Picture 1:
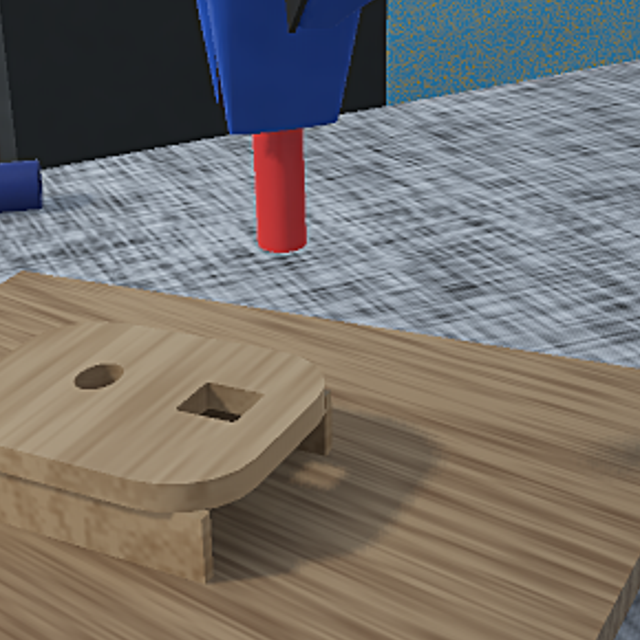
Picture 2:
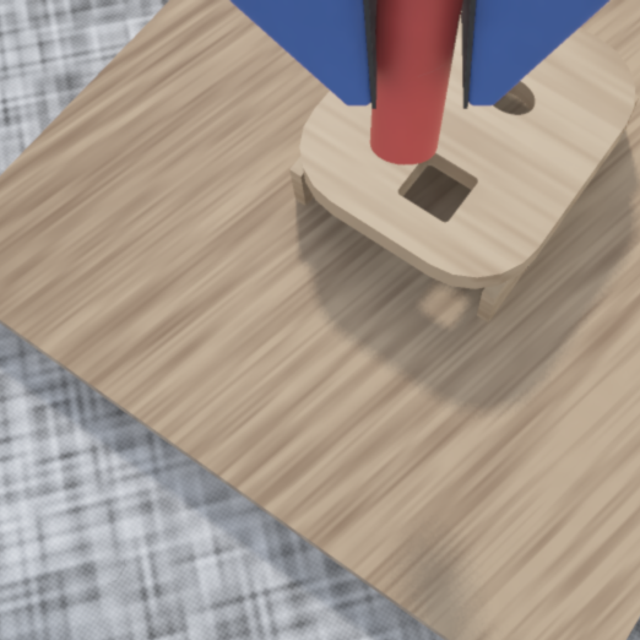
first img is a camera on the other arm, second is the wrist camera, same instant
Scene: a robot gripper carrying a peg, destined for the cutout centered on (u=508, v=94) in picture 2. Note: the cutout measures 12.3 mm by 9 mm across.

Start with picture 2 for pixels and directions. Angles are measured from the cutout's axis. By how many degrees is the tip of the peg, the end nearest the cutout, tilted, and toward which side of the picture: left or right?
2.6° to the left
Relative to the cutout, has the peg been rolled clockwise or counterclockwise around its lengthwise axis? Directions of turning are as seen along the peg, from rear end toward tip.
Counterclockwise
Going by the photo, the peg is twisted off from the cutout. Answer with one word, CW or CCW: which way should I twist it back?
CW
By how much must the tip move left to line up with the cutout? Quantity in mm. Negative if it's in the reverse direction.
-18.6
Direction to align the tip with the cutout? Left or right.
Right
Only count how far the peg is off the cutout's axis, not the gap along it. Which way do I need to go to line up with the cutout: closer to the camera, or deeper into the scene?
Deeper into the scene.
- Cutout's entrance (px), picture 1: [98, 376]
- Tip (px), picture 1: [282, 242]
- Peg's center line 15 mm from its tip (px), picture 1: [278, 157]
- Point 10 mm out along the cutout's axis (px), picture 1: [94, 331]
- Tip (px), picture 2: [403, 144]
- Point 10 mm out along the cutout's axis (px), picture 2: [514, 66]
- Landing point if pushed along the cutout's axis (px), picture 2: [401, 234]
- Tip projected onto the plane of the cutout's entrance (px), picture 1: [286, 415]
